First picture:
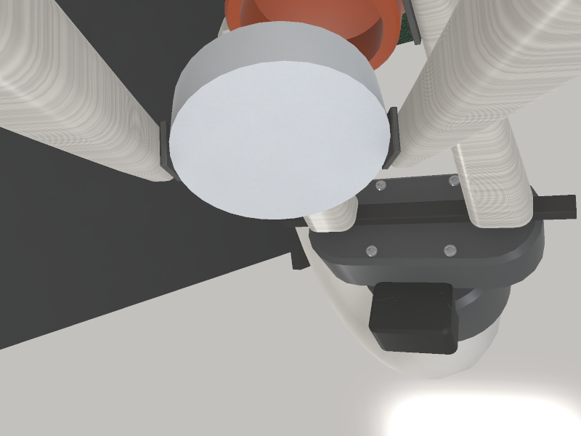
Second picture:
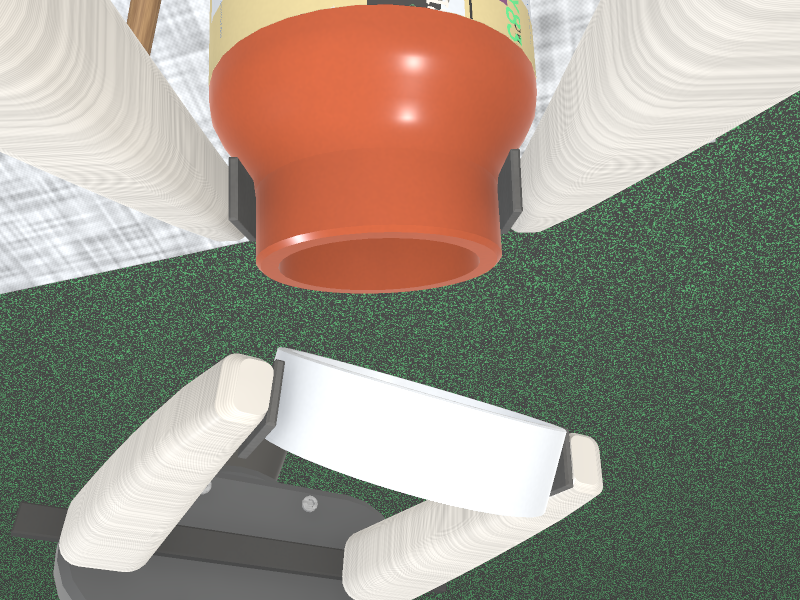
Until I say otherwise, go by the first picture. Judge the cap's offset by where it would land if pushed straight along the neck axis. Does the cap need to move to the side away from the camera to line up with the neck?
No

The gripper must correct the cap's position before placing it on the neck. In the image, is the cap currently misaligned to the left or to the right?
To the left

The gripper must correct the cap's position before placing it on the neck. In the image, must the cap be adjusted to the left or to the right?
To the right

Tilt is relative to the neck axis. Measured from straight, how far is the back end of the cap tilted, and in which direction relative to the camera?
16°, toward the camera

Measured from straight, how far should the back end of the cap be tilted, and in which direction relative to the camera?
16°, away from the camera

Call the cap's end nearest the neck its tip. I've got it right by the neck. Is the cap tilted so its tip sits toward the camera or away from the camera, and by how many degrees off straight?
Tip away from the camera, 16°

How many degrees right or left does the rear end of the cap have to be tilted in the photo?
11° left.
